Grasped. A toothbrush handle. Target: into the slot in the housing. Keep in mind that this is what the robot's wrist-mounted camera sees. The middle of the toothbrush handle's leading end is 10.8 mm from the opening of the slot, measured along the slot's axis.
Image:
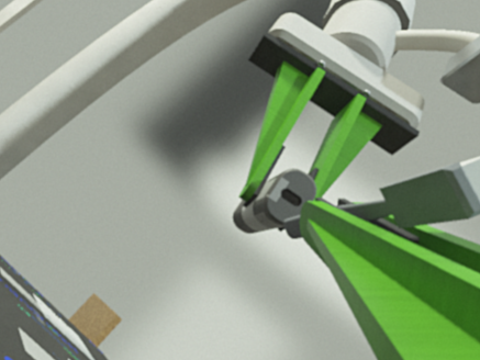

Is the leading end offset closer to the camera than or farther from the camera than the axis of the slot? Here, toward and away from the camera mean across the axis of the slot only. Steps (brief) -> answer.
Leading end at [287, 229], slot at [291, 197]
Gap along the axis ≈ 10.8 mm
Pushed straight in, it lands at [279, 231]
Its miss has a component of 22.2 px closer to the camera
Scale that way ≈ 2.1 px/mm
Offset = 22.2 / 2.1 = 10.6 mm
Answer: Closer
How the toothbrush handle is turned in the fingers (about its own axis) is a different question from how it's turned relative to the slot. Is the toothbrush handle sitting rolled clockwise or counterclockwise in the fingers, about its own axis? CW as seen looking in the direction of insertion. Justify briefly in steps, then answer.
Across its leading end, its midline runs from [284, 224] to [290, 235]
Square in the fingers, that would run from [287, 223] to [287, 236]
So it's rolled about 23° counterclockwise
Answer: Counterclockwise
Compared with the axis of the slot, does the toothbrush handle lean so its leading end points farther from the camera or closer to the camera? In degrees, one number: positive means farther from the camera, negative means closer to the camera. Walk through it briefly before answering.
If it were straight, the toothbrush handle would be seen about 20° from end-on
It's seen about 19° from end-on
Its tail end leans 20 - 19 = 1° closer to the camera, so its leading end points farther from the camera
Answer: 1
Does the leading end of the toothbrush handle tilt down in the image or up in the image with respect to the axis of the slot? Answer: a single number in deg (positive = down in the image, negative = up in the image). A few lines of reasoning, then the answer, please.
Leading end at [287, 229]
50 mm back along its center line: [337, 218]
If it were straight, that would be at [339, 219]
The difference has a component of 1.8 px up in the image
At about 3.11 px/mm, that's 1.8 / 3.11 = 0.6 mm
Its tail end leans asin(0.6 / 50) = 1° that way, so its leading end points down in the image
Answer: 1
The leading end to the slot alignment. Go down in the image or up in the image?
Up
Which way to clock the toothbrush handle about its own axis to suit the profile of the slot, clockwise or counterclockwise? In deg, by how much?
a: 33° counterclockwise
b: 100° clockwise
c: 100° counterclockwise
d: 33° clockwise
a
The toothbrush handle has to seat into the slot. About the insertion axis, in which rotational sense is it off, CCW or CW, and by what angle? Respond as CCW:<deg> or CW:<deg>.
CW:33
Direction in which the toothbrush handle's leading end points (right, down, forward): [-0.01, 0.18, 0.98]
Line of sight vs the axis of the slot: 21°
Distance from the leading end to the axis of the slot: 17.2 mm
